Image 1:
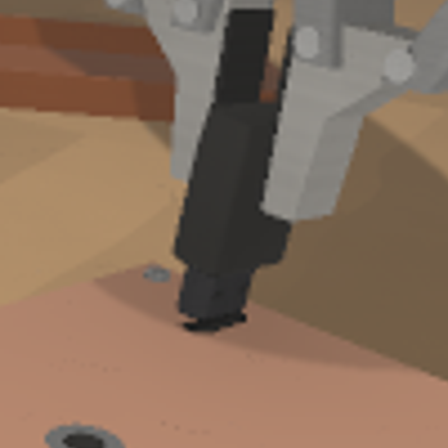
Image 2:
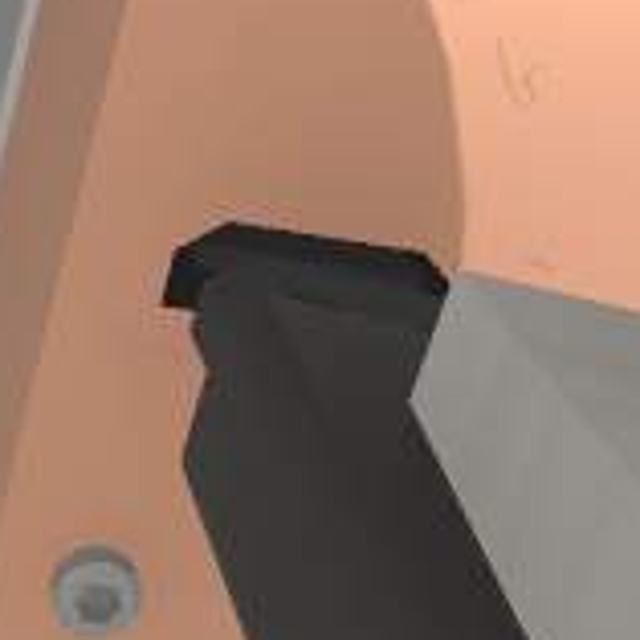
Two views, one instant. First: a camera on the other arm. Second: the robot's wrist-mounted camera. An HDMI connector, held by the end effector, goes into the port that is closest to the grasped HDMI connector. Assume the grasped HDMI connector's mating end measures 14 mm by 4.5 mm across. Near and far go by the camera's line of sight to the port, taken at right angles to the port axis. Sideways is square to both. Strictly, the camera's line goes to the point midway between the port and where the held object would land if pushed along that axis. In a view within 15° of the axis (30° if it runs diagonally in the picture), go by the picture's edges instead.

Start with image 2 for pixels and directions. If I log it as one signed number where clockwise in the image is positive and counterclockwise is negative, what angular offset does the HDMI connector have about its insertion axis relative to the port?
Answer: 3.4°
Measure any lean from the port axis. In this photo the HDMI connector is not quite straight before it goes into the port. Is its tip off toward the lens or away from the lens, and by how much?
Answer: Away from the lens, 4.4°
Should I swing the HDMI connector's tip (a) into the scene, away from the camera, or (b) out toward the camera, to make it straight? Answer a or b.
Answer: b
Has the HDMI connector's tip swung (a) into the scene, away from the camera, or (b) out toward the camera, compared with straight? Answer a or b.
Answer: a
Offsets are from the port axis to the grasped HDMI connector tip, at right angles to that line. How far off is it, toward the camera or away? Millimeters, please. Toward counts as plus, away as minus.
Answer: -0.7 mm
